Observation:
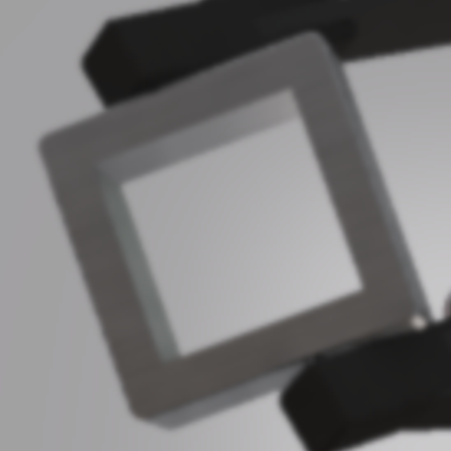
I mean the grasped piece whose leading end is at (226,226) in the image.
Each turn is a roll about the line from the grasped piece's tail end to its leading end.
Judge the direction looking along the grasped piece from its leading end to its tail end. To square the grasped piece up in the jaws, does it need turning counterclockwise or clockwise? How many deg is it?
11° counterclockwise
